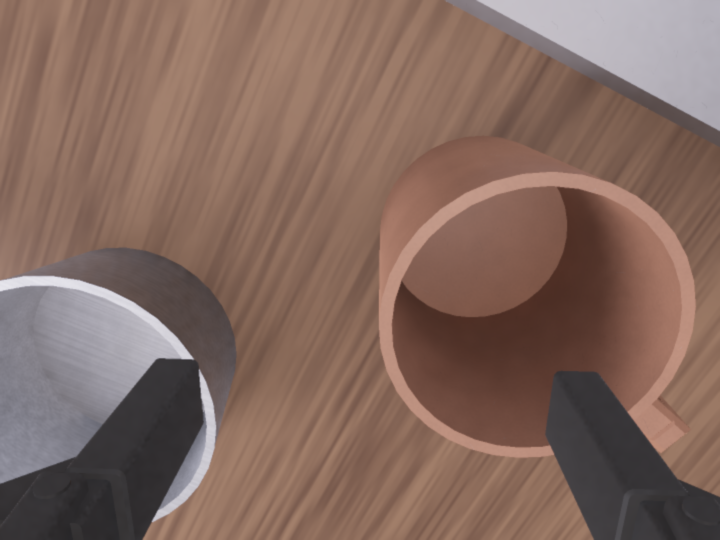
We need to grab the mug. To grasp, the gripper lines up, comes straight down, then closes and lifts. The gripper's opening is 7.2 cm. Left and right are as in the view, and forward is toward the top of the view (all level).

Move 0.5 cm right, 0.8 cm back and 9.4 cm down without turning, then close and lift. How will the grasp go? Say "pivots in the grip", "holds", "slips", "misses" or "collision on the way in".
holds

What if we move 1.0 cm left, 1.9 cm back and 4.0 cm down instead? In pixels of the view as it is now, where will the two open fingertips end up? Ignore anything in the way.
(217, 375) and (467, 383)

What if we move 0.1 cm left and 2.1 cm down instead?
(223, 346) and (517, 355)

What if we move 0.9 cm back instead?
(205, 427) and (544, 439)

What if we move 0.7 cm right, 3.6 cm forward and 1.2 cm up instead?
(202, 242) and (641, 253)
